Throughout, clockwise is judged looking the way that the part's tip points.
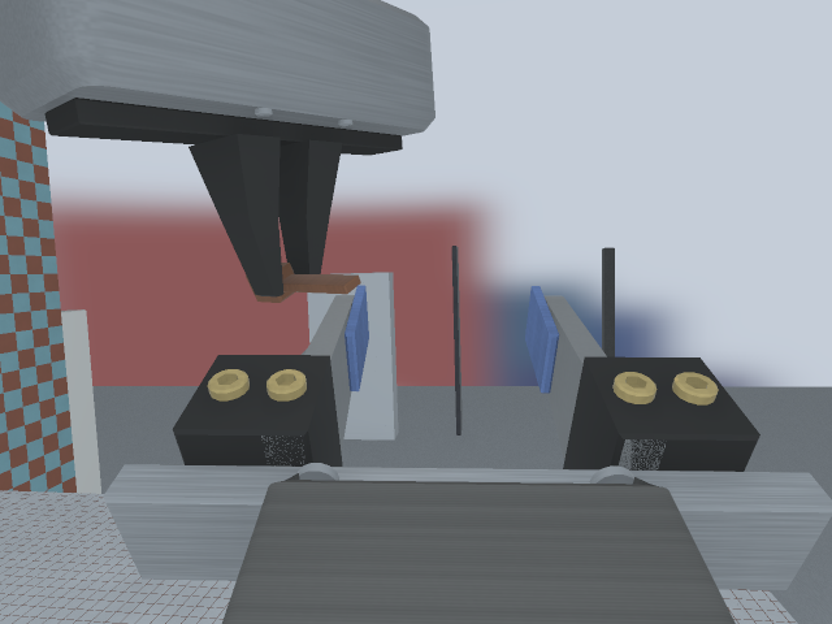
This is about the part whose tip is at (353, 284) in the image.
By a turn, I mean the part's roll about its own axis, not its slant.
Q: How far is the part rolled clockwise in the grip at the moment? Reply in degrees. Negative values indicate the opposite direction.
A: 20
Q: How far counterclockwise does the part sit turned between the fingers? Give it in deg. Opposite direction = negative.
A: -20
